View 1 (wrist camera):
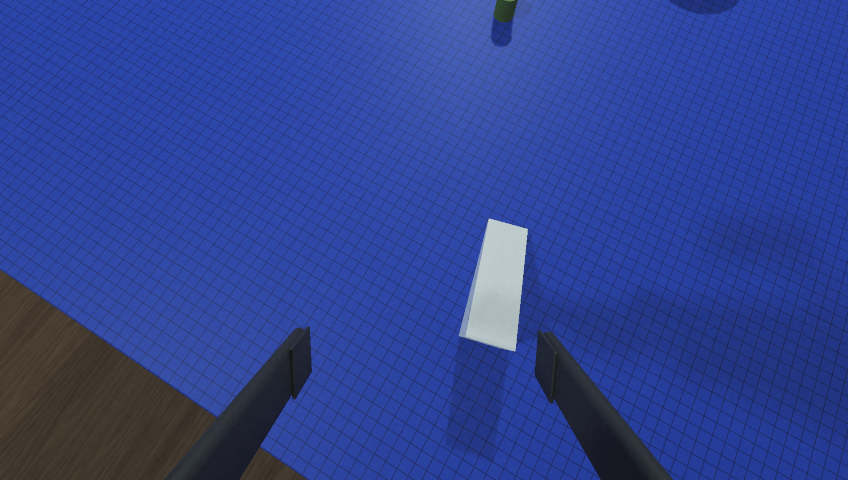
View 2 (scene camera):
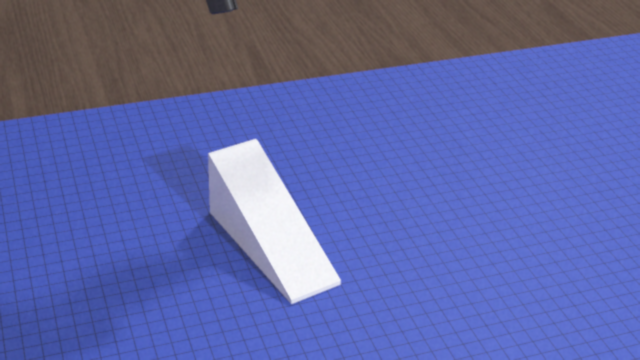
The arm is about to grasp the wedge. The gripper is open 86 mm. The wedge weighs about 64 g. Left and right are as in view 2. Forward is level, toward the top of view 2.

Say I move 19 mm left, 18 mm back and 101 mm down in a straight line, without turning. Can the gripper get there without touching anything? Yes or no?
Yes
